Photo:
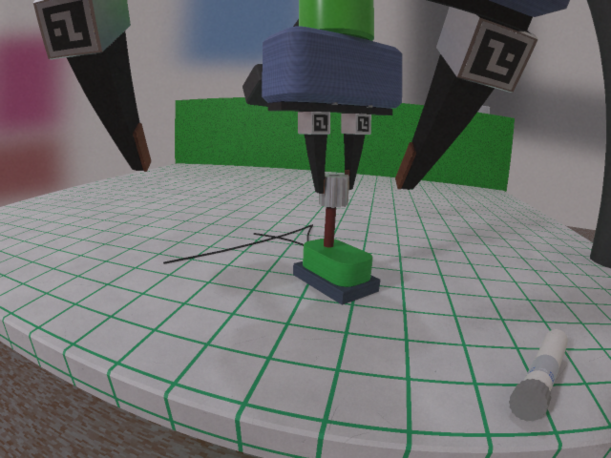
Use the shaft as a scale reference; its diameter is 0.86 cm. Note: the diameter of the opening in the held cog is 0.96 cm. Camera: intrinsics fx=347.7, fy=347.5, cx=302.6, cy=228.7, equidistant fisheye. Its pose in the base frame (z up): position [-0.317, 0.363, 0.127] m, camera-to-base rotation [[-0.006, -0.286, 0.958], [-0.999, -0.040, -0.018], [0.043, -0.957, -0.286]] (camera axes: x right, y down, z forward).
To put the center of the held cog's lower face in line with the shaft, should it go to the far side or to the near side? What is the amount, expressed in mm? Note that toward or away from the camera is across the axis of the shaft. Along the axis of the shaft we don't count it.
Unclear from this view: somewhere between 3.0 mm to the near side and 13.0 mm to the far side. A closer look or another angle would help.
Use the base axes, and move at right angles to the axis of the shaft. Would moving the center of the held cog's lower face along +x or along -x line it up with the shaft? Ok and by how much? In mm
Can't tell exactly from this view: probably between 3.0 mm -x and 11.0 mm +x. I'd look again from closer, or from another side.
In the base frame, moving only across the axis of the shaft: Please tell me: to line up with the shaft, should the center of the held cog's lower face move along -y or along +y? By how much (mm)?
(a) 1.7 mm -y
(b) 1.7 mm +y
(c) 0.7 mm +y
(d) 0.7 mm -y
b
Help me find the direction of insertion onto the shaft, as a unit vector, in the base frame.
[0.00, 0.00, -1.00]
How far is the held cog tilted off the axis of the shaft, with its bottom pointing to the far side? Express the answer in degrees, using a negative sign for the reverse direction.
1
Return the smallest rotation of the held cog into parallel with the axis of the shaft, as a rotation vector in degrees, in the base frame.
[2, 1, 0]
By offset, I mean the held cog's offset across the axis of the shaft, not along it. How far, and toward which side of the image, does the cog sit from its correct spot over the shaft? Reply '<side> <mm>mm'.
right 1.8mm
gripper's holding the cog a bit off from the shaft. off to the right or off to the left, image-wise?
to the right
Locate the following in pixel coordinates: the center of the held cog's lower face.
(333, 204)
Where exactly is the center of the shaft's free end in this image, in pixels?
(331, 207)
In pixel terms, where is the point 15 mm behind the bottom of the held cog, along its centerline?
(334, 186)
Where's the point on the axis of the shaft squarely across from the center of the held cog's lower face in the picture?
(331, 203)
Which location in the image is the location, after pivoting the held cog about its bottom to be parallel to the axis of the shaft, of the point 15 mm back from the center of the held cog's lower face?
(334, 186)
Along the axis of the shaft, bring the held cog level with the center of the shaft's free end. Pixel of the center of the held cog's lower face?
(333, 207)
